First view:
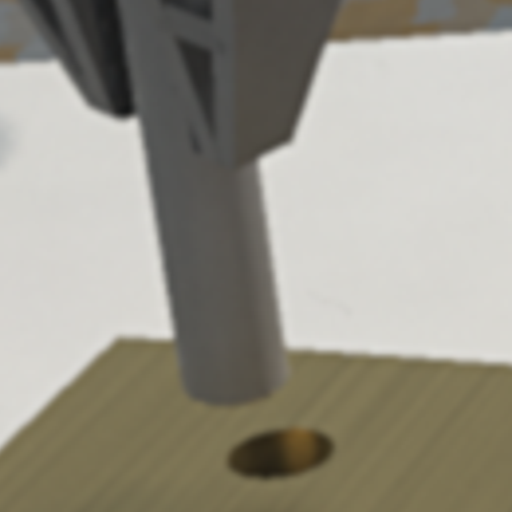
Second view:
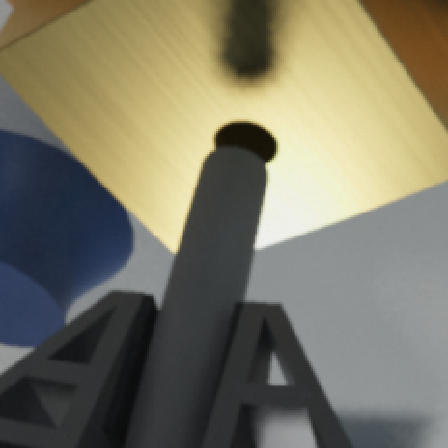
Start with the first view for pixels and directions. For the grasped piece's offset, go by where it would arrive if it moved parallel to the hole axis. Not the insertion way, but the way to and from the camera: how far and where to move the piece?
1.8 mm farther from the camera
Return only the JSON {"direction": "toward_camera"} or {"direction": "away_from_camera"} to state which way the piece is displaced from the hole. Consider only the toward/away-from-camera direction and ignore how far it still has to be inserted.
{"direction": "toward_camera"}
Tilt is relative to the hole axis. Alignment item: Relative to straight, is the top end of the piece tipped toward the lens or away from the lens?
The top end is tipped 2.5° toward the lens.
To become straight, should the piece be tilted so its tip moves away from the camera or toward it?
It should be tilted so its tip moves toward the camera.
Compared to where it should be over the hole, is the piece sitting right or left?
left
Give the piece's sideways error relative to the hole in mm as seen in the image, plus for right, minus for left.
-3.0 mm
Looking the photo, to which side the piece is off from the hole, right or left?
Left
